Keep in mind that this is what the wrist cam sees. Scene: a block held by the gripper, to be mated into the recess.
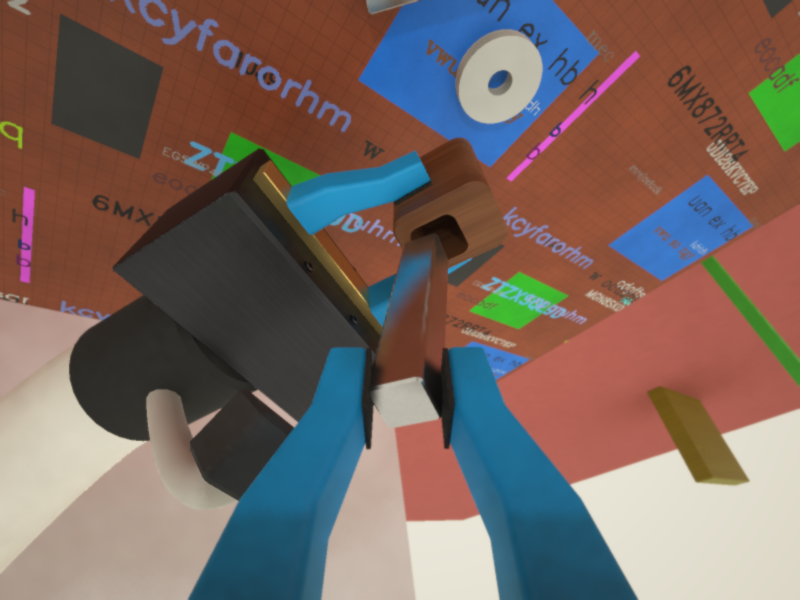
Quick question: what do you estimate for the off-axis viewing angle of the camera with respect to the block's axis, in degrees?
27

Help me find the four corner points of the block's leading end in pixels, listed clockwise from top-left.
[404, 244], [436, 233], [447, 262], [417, 271]

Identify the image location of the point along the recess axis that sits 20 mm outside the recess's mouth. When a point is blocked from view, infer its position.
[443, 268]

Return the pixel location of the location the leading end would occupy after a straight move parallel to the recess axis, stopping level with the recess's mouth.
[425, 248]

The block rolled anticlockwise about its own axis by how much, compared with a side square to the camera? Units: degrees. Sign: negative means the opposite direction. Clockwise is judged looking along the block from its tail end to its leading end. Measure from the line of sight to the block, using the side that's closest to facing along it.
29

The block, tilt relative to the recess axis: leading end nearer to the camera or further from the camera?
further

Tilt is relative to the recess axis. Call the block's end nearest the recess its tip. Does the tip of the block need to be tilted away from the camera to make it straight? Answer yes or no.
no

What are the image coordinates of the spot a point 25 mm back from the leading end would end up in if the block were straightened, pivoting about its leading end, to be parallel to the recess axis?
[430, 290]

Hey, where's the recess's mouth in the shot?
[439, 241]

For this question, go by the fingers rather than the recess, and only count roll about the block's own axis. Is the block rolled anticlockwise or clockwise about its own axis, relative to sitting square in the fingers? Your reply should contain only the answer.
anticlockwise

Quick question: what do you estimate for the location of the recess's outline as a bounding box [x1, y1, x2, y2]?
[406, 211, 471, 268]

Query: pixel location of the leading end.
[426, 253]

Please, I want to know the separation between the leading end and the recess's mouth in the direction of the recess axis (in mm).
4.0

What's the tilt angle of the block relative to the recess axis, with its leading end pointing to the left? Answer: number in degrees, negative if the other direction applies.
-6

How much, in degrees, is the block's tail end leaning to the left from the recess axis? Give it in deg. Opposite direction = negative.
6

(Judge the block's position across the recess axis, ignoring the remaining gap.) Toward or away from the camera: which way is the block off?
Away from the camera

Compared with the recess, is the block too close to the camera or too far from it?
Too far
